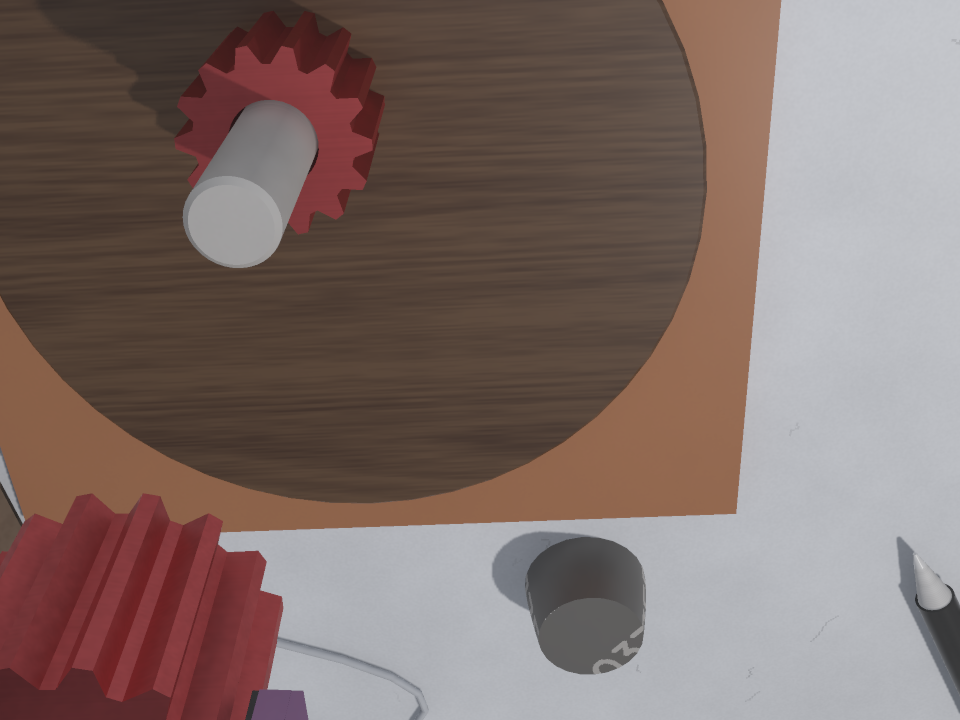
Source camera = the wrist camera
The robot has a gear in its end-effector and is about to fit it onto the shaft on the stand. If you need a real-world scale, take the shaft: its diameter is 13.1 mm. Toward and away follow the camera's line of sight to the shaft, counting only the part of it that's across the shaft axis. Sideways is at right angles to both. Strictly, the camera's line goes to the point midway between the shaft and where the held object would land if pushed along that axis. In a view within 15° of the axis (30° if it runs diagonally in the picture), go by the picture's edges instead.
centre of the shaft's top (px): [231, 225]
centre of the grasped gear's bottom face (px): [141, 602]
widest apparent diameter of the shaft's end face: 89 px
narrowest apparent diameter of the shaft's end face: 77 px
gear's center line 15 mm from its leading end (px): [101, 712]
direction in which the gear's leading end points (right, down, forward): [-0.01, -0.52, 0.85]
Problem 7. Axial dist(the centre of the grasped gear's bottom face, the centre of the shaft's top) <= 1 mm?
no
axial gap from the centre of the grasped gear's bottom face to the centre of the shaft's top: 42 mm
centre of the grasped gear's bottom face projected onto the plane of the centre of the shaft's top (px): [223, 397]
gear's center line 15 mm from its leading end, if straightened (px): [98, 710]
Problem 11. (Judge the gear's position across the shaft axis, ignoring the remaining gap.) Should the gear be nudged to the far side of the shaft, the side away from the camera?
No
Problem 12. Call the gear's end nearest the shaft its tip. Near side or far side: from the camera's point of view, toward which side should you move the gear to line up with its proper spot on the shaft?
Near side
